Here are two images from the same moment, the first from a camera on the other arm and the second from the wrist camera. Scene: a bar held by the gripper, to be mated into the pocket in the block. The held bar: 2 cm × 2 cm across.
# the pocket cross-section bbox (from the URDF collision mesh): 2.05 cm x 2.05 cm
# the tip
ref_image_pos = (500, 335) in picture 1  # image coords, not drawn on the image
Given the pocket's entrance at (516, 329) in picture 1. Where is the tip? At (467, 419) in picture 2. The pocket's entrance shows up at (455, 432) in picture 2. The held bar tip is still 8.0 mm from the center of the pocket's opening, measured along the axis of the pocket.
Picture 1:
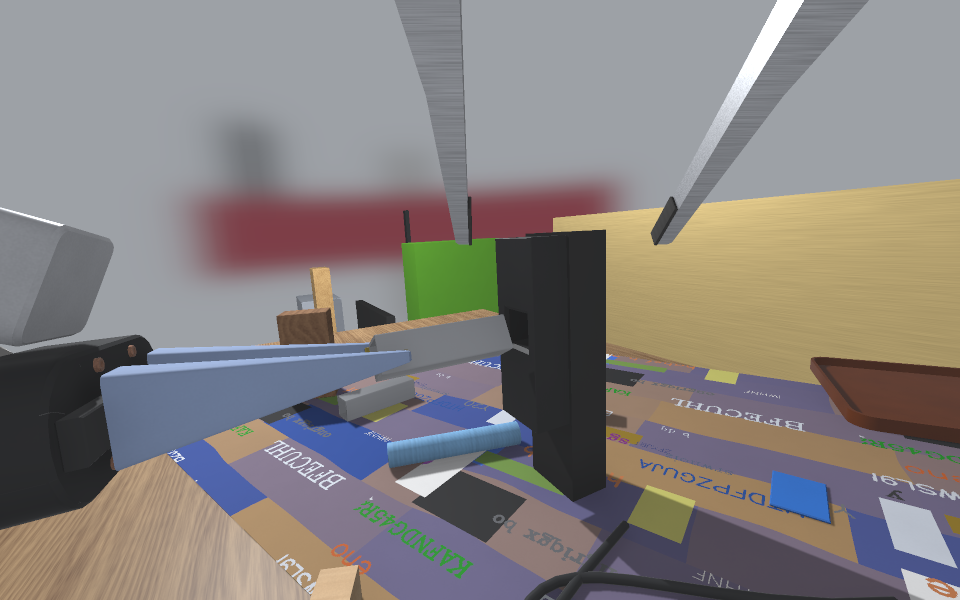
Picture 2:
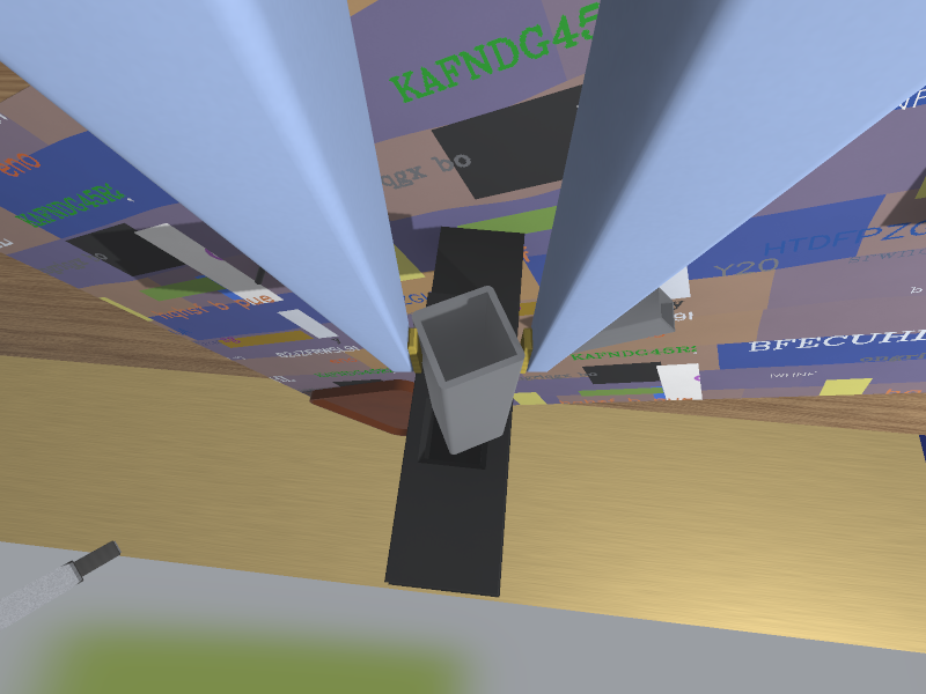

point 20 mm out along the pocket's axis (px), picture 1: (485, 334)
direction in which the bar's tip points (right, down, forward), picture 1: [0.89, -0.12, 0.45]
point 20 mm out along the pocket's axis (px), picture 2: (453, 418)
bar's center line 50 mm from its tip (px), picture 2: (467, 369)
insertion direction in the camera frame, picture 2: [0.01, 0.39, 0.92]
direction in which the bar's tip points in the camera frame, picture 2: [0.01, 0.39, 0.92]
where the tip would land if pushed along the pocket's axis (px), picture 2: (467, 424)
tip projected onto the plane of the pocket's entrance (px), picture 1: (512, 333)
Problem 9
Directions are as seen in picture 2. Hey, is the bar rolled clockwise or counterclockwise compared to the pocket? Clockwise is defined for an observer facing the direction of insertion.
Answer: counterclockwise
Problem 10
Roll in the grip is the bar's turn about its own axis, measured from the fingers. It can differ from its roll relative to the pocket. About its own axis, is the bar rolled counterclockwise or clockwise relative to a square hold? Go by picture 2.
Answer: counterclockwise
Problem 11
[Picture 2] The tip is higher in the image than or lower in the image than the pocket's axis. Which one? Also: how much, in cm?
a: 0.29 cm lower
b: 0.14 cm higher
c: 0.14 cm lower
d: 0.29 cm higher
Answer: d
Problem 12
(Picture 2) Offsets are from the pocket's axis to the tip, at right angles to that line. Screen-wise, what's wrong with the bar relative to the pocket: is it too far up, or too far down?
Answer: It's too far up on the screen.
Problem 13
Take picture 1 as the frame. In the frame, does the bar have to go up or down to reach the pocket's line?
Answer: It has to go up in the frame.
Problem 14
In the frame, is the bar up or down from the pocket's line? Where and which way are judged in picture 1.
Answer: It's down from the line in the frame.
